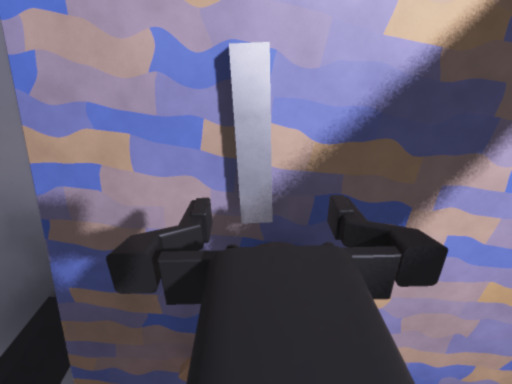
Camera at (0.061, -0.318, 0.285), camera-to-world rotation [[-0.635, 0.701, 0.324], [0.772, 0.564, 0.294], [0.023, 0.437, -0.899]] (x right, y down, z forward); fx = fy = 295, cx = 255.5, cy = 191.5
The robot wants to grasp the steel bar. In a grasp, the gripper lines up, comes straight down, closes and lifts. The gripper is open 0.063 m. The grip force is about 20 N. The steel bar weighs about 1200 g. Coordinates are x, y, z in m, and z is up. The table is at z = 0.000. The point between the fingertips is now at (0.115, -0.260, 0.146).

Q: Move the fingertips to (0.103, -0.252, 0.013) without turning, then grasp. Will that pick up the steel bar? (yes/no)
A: no

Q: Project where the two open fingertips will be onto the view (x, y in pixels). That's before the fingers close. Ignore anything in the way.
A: (241, 137) and (308, 136)

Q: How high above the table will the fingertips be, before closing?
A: 0.013 m
